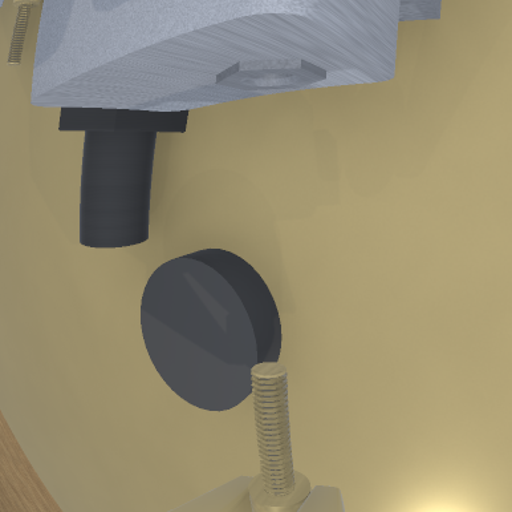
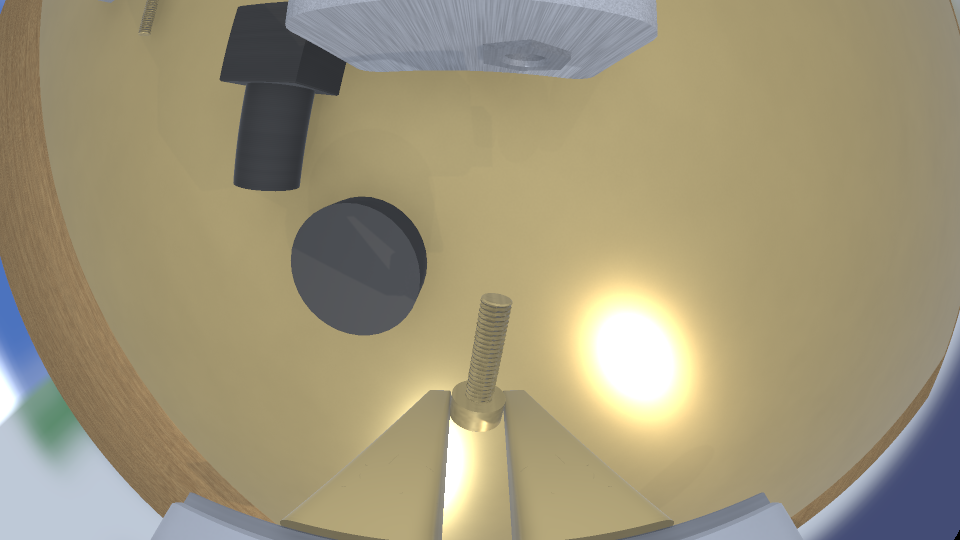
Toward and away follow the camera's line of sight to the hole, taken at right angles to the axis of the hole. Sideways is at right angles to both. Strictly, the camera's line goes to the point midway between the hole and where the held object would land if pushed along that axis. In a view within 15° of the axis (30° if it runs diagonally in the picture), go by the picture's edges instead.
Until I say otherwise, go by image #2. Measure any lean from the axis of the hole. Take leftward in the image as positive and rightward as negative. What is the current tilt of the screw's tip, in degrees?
-5°
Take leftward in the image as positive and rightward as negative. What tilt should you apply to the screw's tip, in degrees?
5°
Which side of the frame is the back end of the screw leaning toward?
Left
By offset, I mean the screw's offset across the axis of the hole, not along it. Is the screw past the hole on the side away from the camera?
No
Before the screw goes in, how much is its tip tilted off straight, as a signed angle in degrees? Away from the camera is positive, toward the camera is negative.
+4°
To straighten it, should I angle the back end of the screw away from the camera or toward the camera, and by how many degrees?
Away from the camera, 4 degrees
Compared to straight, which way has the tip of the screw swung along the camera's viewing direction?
Away from the camera
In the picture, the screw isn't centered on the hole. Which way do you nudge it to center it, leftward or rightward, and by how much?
Rightward, 3.1 mm
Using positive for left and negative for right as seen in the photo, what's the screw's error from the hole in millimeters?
+3.1 mm
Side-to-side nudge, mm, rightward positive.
3.1 mm
